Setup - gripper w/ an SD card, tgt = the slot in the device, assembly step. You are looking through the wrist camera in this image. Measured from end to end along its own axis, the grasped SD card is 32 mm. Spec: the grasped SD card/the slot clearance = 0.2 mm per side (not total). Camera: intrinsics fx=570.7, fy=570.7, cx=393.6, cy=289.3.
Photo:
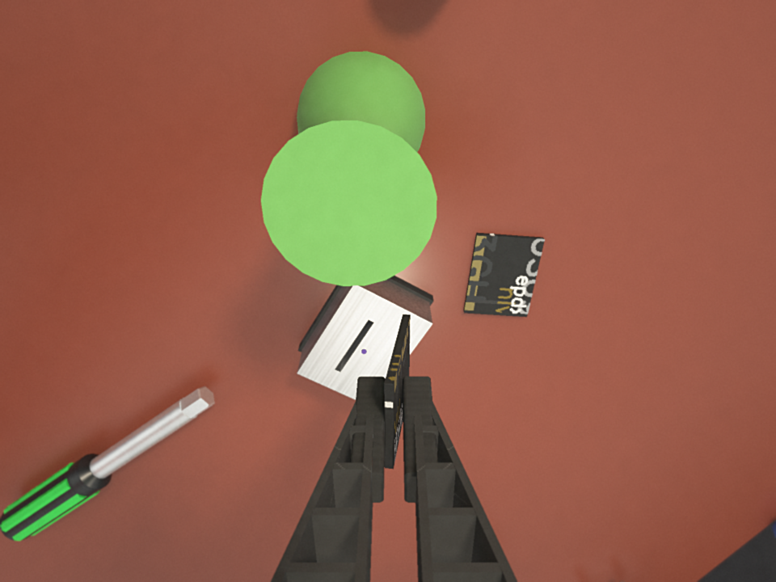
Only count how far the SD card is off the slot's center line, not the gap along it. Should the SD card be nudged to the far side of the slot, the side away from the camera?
Yes
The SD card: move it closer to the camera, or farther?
Farther
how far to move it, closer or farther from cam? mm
farther, 23.3 mm
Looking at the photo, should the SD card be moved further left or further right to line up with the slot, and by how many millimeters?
Further left, 16.0 mm
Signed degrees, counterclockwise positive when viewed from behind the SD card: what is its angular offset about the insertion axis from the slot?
+31
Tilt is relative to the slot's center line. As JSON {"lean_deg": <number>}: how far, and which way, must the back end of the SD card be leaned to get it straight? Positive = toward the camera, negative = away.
{"lean_deg": -3}
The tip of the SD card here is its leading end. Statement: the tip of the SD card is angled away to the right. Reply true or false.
true
